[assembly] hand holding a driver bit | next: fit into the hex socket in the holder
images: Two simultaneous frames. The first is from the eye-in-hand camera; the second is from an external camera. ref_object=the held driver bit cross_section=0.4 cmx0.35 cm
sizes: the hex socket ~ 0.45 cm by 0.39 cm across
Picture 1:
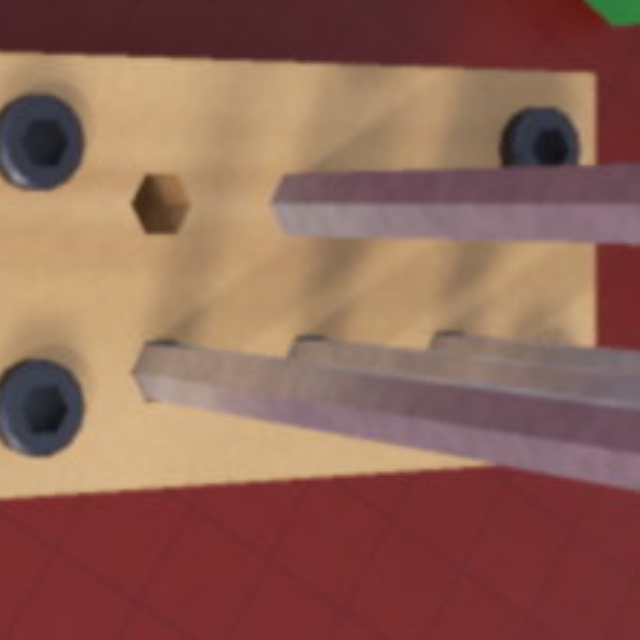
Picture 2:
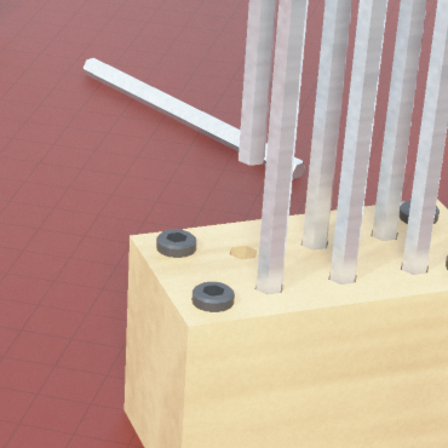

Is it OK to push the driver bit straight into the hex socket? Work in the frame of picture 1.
Yes. It's lined up and straight, so slide it straight in.
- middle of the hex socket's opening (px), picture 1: (161, 203)
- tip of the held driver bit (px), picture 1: (296, 204)
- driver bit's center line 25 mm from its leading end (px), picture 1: (612, 204)
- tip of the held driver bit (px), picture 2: (251, 160)
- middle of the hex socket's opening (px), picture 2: (243, 252)
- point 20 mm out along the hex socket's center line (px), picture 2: (252, 127)
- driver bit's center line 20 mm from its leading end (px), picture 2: (261, 26)
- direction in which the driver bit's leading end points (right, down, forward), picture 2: [0.00, 0.82, 0.57]
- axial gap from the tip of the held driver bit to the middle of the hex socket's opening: 14.8 mm
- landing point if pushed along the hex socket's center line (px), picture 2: (244, 252)
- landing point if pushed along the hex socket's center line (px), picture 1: (163, 204)
